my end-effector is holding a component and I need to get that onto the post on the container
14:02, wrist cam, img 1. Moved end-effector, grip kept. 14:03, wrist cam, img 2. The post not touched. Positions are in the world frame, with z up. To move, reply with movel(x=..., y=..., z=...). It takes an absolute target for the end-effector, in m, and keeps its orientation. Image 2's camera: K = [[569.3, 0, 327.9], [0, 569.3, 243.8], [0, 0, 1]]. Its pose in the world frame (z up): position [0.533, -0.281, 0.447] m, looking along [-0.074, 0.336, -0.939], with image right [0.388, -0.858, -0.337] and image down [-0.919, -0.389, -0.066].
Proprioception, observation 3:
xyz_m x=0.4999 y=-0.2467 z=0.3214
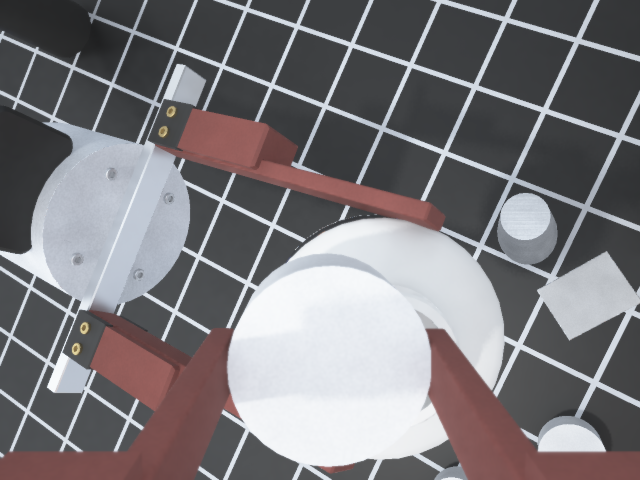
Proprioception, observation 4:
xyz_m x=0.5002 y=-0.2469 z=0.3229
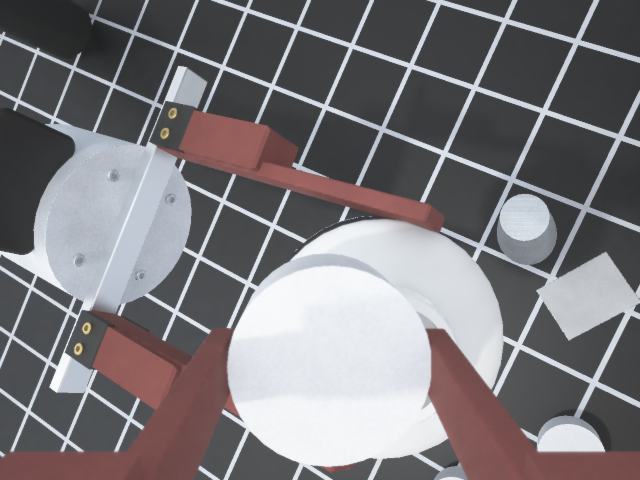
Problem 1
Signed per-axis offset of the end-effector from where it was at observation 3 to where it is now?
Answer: x=0.0003 y=-0.0002 z=0.0015
